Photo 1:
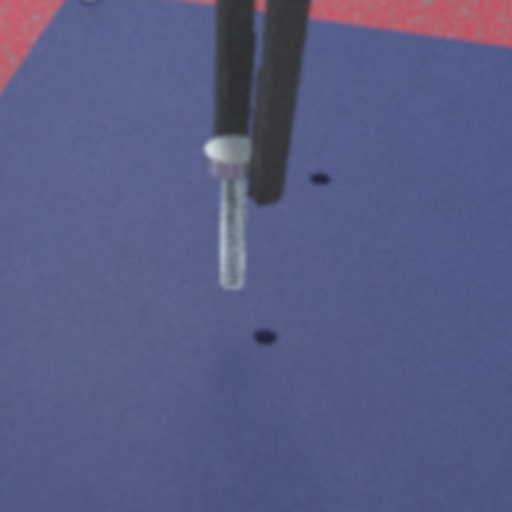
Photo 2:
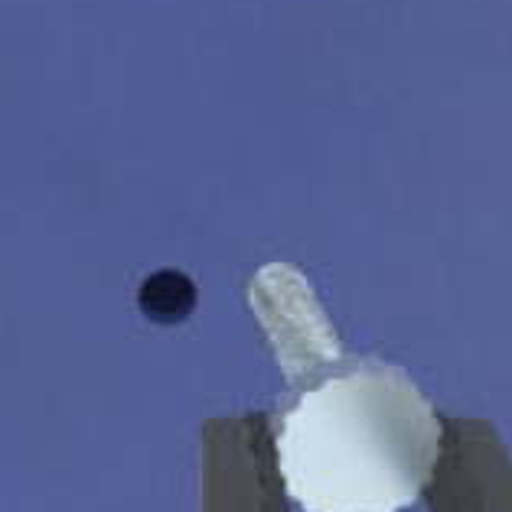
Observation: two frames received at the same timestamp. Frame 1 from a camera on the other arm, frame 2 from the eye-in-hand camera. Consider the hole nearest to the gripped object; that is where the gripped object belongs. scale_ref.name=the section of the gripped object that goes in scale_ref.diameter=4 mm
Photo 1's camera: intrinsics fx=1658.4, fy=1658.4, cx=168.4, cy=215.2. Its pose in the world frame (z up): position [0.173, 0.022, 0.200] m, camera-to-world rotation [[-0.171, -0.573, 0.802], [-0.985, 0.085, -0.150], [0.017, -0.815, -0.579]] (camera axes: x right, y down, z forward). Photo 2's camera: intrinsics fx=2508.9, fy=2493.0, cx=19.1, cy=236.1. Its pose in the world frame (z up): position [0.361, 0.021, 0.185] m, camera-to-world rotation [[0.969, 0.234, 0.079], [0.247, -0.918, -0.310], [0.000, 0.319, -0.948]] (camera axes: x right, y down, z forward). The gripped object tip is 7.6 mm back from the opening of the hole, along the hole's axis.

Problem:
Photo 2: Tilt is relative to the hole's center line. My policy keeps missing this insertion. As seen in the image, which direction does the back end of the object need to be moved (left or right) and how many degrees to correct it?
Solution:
Left, 4 degrees

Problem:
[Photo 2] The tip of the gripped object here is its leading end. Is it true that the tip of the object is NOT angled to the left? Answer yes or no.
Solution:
no
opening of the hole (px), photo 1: [265, 336]
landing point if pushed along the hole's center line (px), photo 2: [266, 252]
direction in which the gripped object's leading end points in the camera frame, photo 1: [0.01, 0.86, 0.51]

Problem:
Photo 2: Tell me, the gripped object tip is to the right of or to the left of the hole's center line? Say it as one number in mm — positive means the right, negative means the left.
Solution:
7.4
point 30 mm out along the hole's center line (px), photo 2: [196, 470]
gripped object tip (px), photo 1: [232, 283]
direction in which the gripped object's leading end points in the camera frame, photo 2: [-0.08, -0.33, 0.94]
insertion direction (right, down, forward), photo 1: [-0.02, 0.82, 0.58]

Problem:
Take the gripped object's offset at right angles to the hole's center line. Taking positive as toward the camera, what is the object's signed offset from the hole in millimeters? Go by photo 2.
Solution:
+1.7 mm

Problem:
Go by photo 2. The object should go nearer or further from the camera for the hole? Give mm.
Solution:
Further, 1.7 mm.
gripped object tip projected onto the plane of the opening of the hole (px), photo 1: [230, 318]
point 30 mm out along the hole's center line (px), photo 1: [274, 192]
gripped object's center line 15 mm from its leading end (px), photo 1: [233, 208]
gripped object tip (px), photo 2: [277, 289]
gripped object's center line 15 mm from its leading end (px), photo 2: [320, 374]
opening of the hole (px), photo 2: [167, 297]

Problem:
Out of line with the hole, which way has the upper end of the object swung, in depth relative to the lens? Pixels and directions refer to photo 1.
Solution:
Away from the lens

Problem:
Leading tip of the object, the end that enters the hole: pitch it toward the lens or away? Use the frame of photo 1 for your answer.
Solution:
Away

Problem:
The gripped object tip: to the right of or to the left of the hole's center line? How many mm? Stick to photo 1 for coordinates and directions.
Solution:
6.2 mm left

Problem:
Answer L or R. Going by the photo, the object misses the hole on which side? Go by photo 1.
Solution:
L
